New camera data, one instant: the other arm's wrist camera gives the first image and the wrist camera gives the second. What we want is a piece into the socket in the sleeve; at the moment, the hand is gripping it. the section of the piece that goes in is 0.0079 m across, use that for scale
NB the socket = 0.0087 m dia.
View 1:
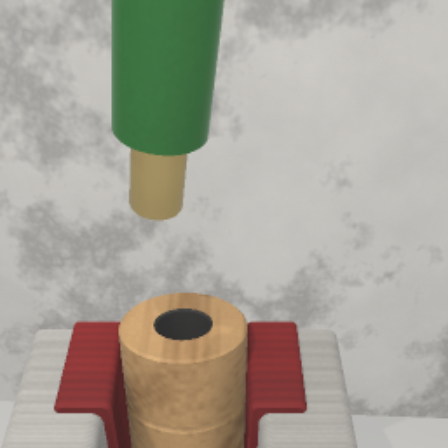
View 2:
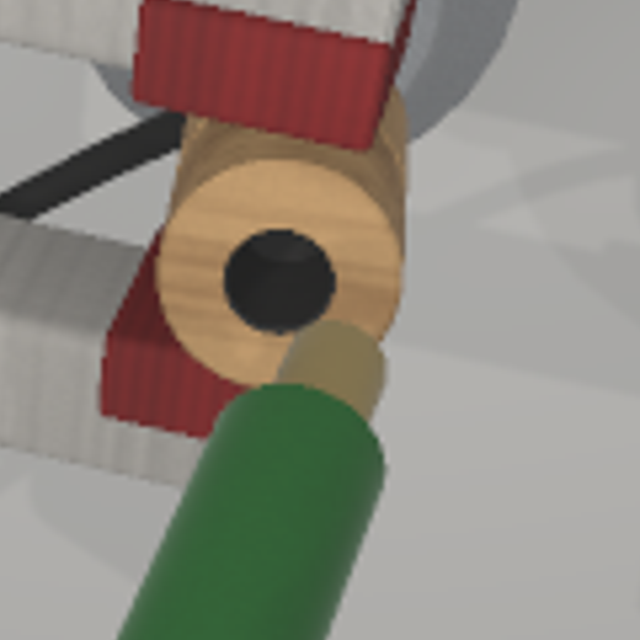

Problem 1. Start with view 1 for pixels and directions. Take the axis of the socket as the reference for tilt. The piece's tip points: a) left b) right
a
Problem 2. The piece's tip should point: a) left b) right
b
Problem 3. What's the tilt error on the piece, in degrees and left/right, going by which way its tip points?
6.2° left
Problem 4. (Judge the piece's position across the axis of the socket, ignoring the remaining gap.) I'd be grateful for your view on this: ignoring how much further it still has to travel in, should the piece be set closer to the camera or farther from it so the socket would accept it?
closer
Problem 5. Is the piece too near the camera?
No
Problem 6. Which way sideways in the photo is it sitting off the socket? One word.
left
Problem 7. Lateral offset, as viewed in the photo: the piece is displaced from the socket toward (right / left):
Left
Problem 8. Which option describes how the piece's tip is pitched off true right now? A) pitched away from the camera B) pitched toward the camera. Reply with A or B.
A
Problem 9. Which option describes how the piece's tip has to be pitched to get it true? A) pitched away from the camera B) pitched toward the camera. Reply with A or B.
B
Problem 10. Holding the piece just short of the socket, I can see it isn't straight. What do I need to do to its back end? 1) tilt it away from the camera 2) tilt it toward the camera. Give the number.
1
